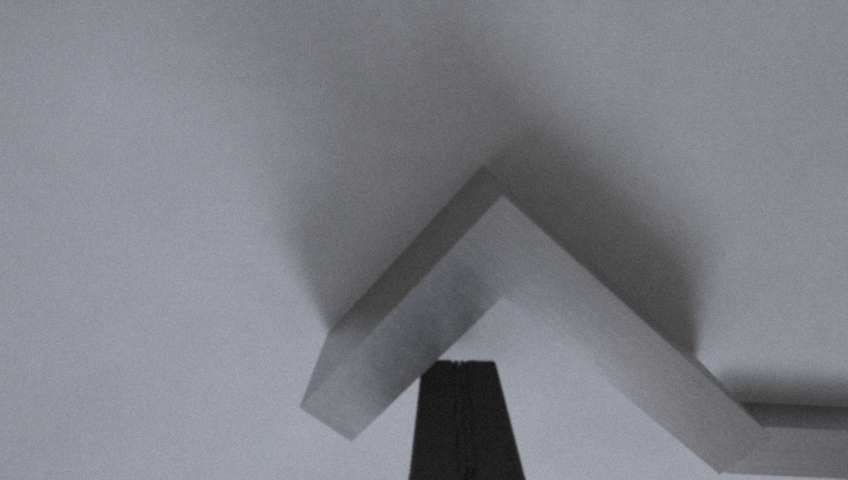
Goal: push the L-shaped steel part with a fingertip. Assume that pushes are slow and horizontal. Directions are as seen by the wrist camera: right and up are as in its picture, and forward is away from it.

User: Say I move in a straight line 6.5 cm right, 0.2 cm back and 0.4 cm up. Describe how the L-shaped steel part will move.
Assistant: It slides, and turns counterclockwise by about 20° (seen from above).
